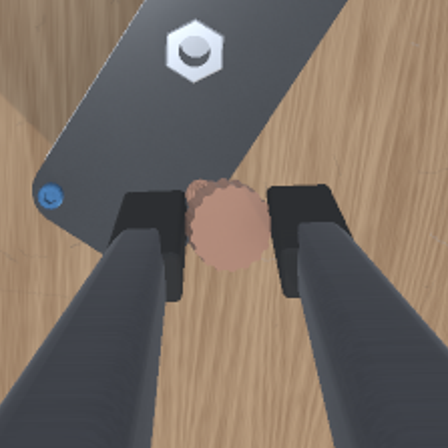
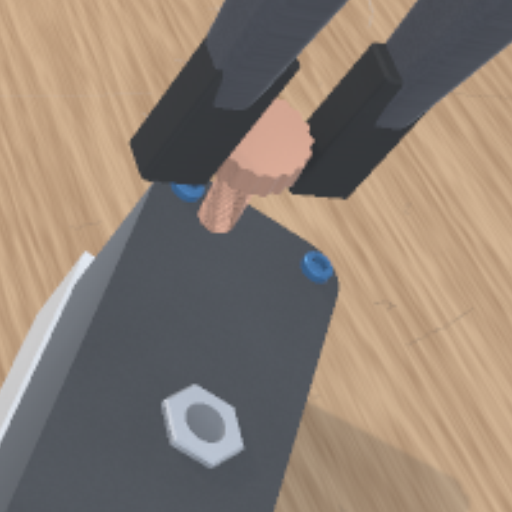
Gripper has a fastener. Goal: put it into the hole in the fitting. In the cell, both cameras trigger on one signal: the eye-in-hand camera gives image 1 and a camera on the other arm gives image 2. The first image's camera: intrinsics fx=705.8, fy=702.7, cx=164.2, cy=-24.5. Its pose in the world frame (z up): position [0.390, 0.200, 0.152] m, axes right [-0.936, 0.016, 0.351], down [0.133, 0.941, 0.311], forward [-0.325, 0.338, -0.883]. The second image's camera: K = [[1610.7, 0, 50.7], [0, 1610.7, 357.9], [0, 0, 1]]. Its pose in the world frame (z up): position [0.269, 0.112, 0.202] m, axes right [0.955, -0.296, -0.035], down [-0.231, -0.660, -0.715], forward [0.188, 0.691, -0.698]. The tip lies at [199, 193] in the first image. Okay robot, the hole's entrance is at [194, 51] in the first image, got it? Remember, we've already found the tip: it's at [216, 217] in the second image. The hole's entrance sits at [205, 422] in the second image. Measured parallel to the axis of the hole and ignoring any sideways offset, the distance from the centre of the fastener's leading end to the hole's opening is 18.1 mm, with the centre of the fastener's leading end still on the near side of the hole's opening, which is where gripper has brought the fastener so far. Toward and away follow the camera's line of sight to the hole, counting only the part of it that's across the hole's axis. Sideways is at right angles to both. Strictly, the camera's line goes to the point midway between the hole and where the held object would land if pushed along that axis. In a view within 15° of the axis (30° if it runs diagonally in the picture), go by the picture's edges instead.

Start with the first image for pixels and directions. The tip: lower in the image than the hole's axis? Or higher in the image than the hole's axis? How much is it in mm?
Lower, 25.4 mm
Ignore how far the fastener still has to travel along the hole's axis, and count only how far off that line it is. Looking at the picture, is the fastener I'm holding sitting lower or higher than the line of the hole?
lower
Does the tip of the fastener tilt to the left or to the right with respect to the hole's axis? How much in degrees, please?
Left, 14.5°
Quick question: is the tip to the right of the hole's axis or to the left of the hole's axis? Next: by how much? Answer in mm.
Right, 1.5 mm
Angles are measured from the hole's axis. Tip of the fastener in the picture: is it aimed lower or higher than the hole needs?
lower
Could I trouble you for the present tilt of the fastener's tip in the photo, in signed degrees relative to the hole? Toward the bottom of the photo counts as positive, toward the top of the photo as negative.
+6.2°
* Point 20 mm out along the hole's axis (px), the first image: [192, 69]
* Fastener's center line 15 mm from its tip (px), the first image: [220, 215]
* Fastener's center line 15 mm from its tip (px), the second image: [247, 163]
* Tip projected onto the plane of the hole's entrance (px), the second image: [160, 285]
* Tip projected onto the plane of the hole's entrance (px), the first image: [201, 163]
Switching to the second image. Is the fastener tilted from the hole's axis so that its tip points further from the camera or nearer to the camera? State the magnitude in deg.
Further, 14.9°
